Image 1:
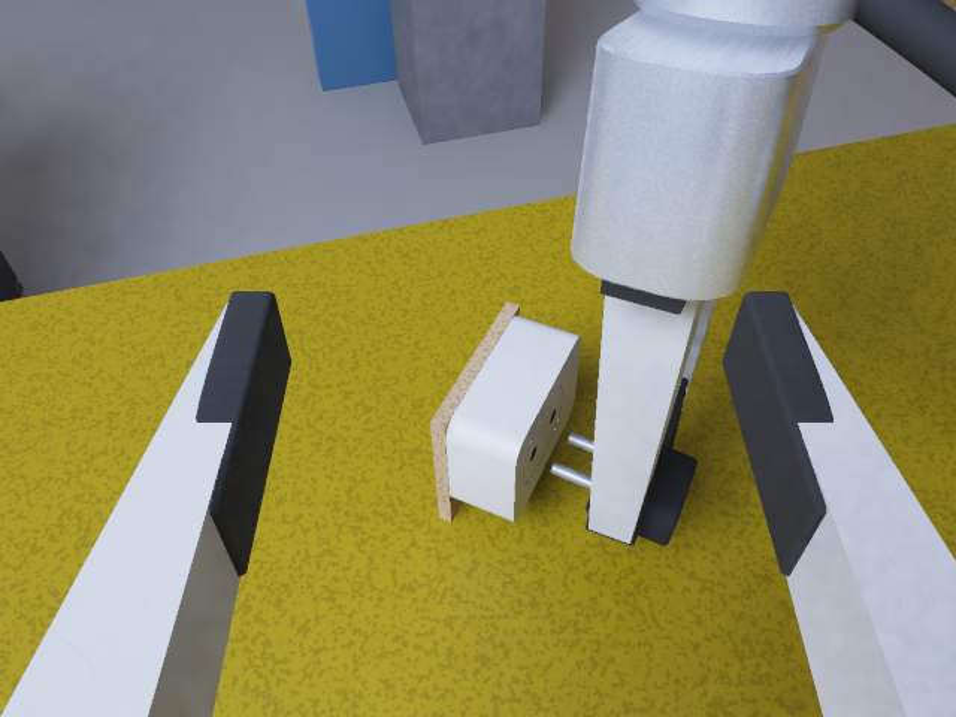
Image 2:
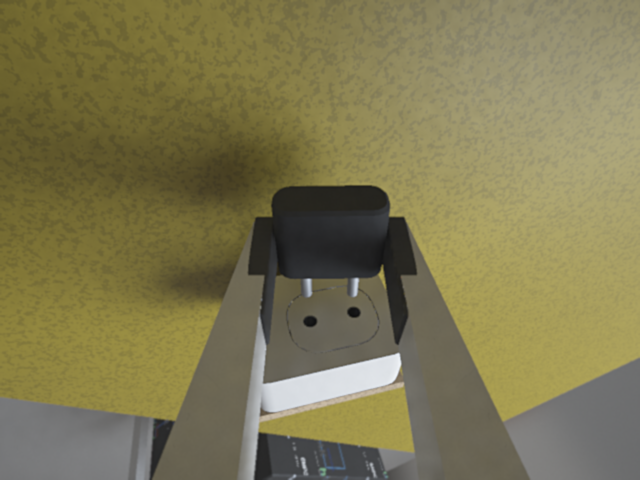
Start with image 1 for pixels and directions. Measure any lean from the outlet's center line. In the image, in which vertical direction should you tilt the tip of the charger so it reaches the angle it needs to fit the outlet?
Down

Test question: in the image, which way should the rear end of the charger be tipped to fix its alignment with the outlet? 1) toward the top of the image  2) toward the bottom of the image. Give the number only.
1

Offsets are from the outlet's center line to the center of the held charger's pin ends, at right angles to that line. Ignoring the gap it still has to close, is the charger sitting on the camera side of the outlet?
No

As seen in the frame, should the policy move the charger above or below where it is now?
Above

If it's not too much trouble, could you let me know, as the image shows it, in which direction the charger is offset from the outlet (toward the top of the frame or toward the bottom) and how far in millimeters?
Toward the bottom of the frame, 3.8 mm

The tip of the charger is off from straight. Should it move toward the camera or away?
away

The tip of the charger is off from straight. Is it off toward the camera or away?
toward
